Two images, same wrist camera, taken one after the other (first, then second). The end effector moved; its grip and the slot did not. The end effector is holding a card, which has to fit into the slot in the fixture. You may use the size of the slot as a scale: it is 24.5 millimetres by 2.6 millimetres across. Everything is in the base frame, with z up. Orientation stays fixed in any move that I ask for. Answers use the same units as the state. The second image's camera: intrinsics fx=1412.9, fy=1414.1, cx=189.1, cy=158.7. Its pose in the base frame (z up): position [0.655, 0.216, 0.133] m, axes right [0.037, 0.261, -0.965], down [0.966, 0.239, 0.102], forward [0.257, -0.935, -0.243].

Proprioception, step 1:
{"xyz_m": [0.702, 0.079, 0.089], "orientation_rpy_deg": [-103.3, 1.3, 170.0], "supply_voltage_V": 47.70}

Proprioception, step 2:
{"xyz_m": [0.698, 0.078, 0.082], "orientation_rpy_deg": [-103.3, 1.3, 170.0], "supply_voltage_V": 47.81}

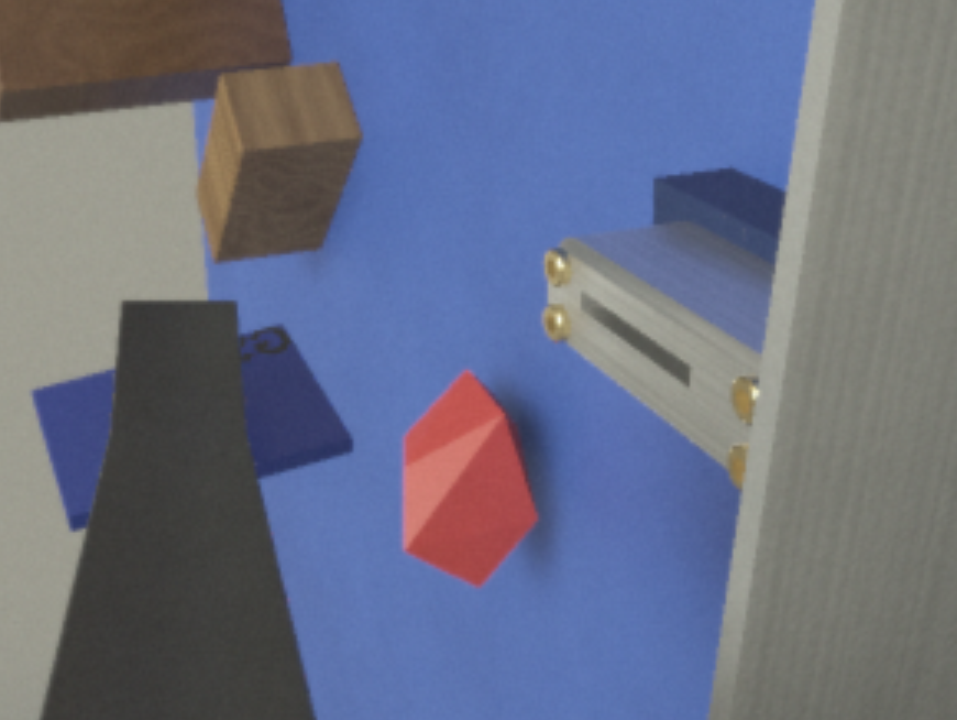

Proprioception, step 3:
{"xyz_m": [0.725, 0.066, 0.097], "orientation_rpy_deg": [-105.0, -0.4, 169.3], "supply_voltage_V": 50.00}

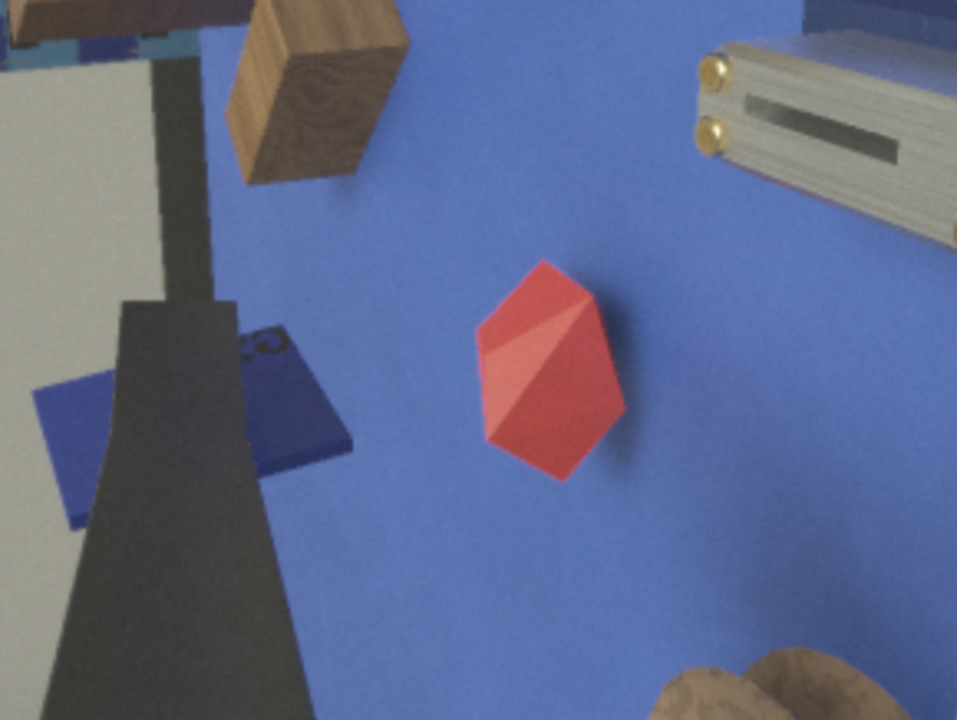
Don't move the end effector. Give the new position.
[0.725, 0.066, 0.097]
